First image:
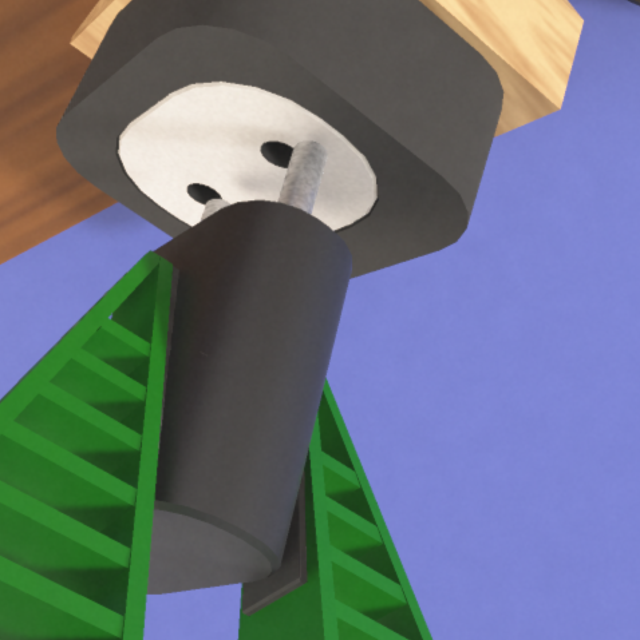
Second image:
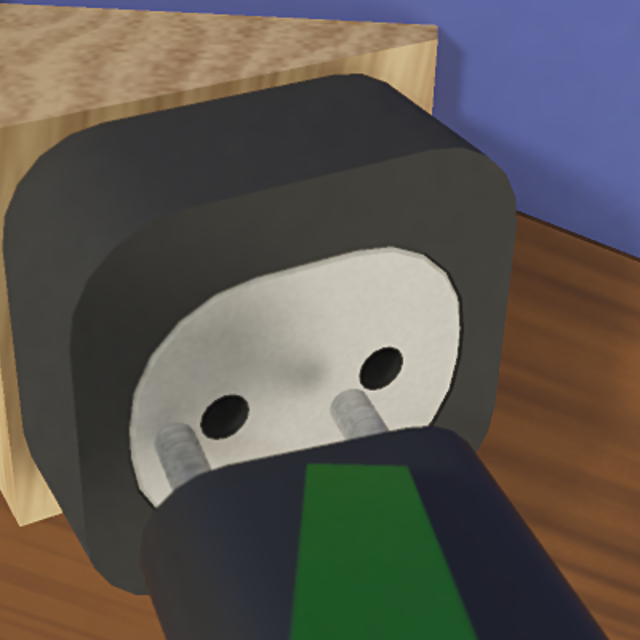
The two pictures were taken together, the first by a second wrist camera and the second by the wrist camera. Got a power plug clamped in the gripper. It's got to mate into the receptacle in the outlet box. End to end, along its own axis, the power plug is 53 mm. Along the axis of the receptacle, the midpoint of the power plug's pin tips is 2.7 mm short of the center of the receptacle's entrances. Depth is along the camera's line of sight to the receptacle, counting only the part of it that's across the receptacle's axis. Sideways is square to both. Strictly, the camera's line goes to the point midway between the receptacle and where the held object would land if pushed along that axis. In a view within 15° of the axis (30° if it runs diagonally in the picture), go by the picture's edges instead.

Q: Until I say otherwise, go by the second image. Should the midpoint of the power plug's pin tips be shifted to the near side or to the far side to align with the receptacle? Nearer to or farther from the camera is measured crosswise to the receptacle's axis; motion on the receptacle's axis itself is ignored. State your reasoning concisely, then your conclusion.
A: The second image: tip at (261, 419), receptacle at (305, 392)
The first image: tip at (264, 179), receptacle at (240, 176)
Let g be the gap along the axis, d the offset away from the second image's camera, and s the offset to the right in the second image
s ≈ -5.3 mm
In the second image it looks -0.8 mm out along the axis: 0.72 g + 0.69 d + 0.02 s = -0.8
In the first image it looks 3.1 mm across the axis (right is positive): -0.99 d + 0.13 s = 3.1
Solving: g = 2.7 mm, d = -3.8 mm
Answer: far side

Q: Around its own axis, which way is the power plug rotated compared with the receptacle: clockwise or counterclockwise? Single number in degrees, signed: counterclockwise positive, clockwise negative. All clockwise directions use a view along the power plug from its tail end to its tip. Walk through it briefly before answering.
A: Across its tip, its midline runs from (153, 441) to (365, 399)
Matched to the receptacle, that would run from (153, 442) to (365, 398)
So it's rolled about 1° clockwise
Answer: -1

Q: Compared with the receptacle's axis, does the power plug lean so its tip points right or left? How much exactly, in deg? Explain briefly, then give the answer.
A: Tip at (261, 419)
10 mm back along its center line: (294, 480)
If it were straight, that would be at (307, 476)
The difference has a component of 12.8 px left
At about 10.24 px/mm, that's 12.8 / 10.24 = 1.2 mm
Its tail end leans asin(1.2 / 10) = 7° that way, so its tip points right
Answer: right, 7°
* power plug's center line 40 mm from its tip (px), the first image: (179, 444)
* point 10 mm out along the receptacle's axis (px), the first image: (215, 234)
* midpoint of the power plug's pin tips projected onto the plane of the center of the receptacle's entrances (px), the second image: (250, 405)
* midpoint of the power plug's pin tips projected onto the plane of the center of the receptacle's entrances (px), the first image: (270, 163)

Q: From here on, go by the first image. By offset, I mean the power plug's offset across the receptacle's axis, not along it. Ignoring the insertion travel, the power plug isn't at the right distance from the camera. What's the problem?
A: It's too close to the camera.
